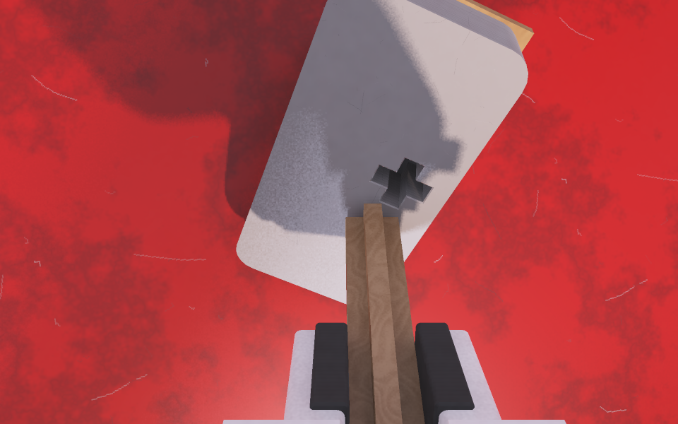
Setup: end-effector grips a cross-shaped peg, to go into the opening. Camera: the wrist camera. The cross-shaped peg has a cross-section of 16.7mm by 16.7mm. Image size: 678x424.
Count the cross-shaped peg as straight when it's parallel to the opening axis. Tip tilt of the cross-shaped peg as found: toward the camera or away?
As found, the tip is tilted 3.5° toward the camera.
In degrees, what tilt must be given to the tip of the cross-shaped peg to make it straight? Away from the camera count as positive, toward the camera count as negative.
+3.5°
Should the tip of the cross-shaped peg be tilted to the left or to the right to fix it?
The tip should be tilted to the right.
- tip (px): [371, 223]
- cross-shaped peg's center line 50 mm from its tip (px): [381, 361]
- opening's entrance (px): [401, 184]
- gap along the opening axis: 0.0015 m
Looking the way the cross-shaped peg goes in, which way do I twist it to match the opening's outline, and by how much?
Clockwise, 21.5°
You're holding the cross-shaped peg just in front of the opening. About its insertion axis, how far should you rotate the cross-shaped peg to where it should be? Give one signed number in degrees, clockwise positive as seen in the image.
+21.5°
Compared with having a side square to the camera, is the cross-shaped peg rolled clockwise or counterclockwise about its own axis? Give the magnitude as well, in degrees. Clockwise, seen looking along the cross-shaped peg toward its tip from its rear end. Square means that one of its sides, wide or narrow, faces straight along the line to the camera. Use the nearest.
clockwise, 5.4°
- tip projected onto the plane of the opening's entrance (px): [371, 220]
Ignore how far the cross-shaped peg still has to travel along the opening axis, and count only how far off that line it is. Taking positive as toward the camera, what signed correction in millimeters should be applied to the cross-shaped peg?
+15.1 mm
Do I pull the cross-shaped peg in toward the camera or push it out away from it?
Pull it in toward the camera, 15.1 mm.
